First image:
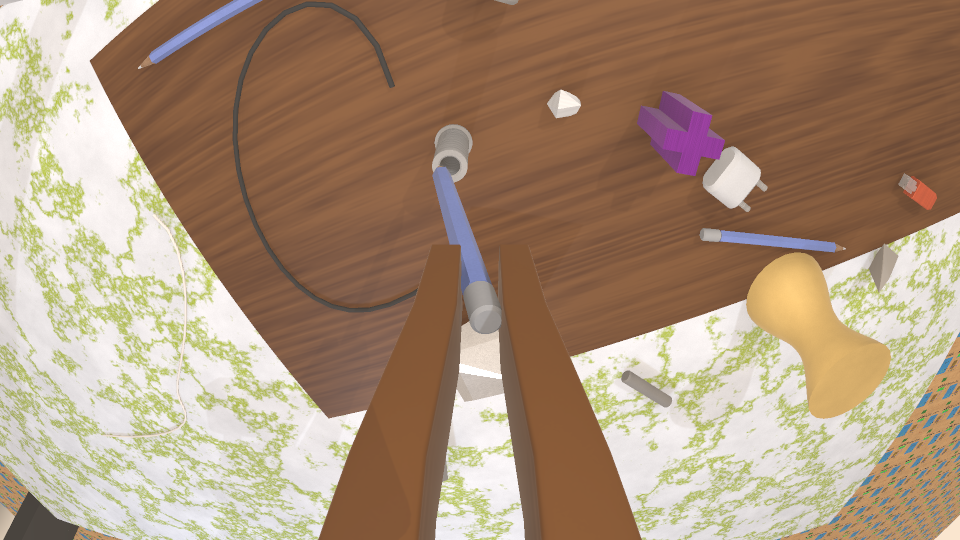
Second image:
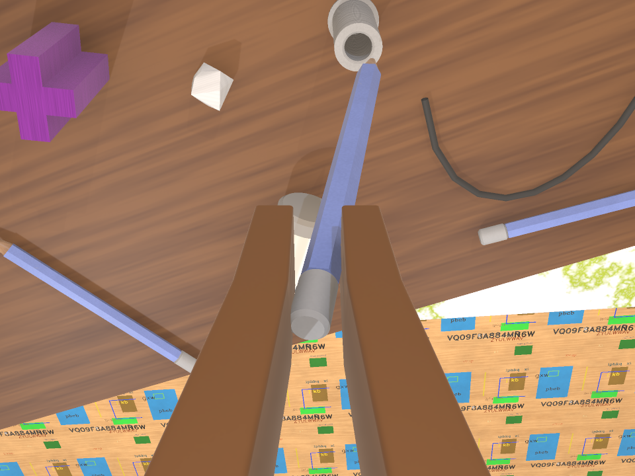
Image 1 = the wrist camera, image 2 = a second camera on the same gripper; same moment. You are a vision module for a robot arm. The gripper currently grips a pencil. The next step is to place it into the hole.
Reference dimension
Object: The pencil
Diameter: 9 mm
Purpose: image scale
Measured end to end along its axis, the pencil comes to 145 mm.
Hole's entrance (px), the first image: (449, 166)
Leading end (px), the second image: (372, 57)
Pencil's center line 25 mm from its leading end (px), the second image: (366, 84)
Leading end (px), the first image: (438, 166)
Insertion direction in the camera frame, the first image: [0.00, -0.54, 0.84]
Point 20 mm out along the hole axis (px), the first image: (447, 181)

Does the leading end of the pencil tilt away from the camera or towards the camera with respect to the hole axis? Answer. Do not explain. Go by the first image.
Away
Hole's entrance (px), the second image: (358, 47)

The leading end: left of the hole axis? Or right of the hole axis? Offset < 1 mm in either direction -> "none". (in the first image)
Left

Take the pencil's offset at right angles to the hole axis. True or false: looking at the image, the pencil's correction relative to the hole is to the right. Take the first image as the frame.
True

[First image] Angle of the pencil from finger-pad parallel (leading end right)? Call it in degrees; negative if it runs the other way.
-9
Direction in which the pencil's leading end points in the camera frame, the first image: [-0.16, -0.46, 0.87]

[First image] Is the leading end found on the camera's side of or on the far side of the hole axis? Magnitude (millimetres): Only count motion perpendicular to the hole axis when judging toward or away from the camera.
1.2 mm to the camera's side

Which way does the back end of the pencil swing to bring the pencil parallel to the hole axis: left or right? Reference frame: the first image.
Left

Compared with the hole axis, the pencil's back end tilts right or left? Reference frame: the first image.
Right
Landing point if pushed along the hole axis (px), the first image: (439, 162)
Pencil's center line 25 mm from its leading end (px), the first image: (443, 180)
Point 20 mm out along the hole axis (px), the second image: (361, 63)
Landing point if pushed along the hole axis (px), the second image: (371, 53)

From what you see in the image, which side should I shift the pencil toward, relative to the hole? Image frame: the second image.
The left

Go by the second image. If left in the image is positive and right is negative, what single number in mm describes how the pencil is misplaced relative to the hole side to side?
-4.6 mm

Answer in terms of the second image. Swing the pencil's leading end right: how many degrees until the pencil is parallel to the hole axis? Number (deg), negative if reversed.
-10
